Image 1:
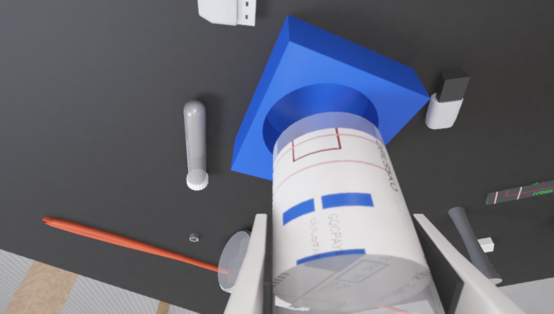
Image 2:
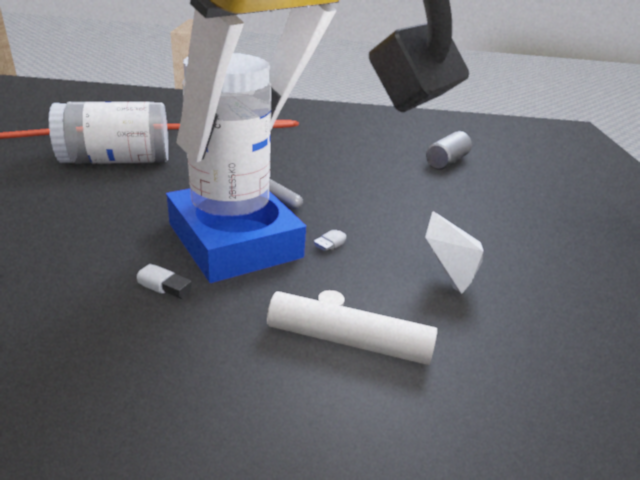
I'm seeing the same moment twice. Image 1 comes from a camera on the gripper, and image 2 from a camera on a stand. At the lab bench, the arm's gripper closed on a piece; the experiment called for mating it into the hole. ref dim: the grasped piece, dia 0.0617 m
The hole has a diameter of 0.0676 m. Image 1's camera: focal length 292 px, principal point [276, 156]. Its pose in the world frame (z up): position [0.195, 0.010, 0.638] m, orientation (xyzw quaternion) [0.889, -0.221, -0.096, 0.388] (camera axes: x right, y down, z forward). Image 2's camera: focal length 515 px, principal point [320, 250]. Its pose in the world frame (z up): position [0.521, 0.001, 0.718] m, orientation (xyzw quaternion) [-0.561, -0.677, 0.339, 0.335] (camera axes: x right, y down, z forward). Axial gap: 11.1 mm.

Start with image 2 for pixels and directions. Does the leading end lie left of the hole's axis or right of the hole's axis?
Left
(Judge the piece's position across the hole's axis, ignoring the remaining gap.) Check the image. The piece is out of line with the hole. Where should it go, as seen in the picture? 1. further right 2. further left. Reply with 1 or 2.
1
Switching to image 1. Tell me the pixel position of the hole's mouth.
[319, 132]
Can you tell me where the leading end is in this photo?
[326, 152]
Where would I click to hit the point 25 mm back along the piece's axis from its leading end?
[332, 187]
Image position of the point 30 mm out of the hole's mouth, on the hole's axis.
[325, 171]
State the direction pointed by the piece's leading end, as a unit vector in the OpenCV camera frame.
[0.00, -0.73, 0.68]
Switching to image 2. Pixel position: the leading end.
[230, 198]
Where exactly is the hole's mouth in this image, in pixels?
[237, 211]
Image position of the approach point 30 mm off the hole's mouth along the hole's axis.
[237, 177]
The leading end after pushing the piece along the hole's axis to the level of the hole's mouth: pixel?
[230, 210]
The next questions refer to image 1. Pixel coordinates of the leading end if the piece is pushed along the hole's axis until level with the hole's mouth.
[324, 138]
